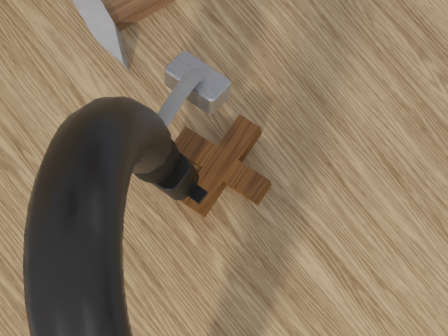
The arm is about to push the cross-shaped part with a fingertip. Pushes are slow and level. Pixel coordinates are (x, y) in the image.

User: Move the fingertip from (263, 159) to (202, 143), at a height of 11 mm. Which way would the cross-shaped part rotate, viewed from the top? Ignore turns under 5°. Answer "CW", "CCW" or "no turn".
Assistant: CCW

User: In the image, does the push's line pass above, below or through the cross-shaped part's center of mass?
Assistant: Above it

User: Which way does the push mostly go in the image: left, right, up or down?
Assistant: left
